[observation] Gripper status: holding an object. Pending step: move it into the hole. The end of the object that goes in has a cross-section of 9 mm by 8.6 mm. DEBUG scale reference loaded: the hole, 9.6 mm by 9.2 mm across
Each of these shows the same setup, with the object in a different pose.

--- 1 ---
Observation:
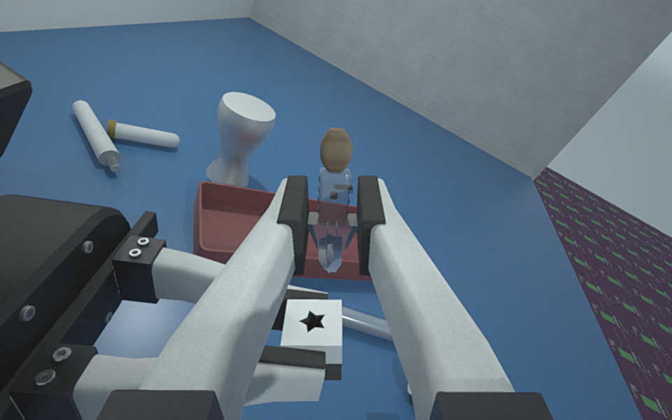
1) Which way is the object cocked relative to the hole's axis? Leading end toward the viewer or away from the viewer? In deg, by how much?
Toward, 10.1 degrees

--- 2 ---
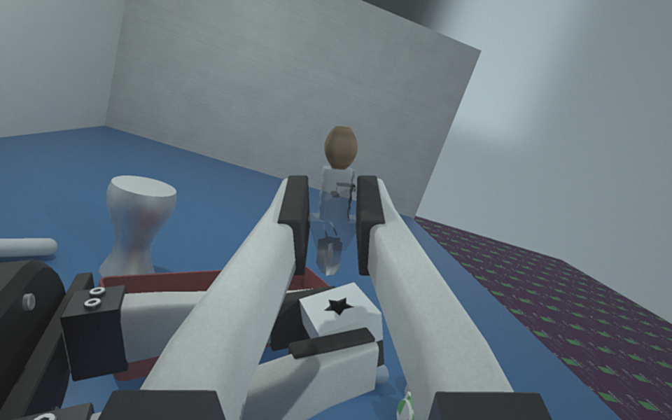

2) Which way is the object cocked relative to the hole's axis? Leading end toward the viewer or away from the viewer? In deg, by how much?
Toward, 5.1 degrees
